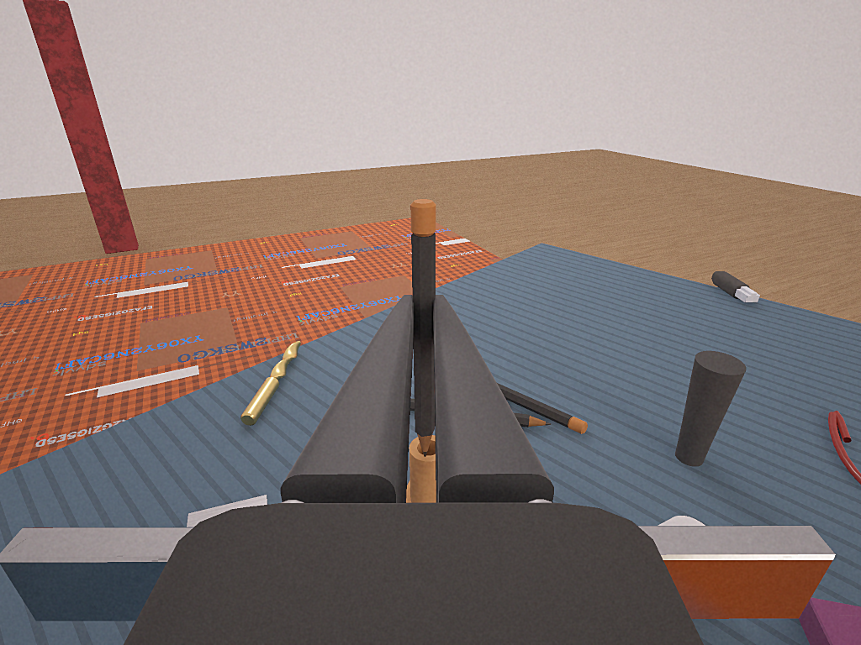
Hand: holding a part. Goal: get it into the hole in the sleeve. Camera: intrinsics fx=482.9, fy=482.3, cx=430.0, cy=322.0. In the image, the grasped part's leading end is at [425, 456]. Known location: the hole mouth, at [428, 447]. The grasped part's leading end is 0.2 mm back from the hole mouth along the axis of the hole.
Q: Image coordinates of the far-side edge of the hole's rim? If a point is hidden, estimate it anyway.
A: [428, 439]
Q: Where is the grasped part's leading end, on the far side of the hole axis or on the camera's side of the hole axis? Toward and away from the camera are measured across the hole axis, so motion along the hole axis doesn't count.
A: camera's side
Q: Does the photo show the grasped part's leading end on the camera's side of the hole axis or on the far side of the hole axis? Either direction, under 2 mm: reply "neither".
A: camera's side
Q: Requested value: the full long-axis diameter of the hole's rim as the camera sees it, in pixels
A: 23 px
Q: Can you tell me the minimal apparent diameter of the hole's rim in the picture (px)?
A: 16 px
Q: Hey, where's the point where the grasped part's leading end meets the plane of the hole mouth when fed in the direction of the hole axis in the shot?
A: [425, 456]
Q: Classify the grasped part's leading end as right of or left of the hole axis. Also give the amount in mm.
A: left, 1 mm
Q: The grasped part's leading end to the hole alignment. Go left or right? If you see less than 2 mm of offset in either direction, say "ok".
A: ok
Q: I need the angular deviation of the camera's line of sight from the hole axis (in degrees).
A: 48 degrees
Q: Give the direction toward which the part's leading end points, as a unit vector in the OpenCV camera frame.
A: [0.00, 0.89, 0.46]
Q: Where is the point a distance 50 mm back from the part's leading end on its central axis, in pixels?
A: [424, 341]
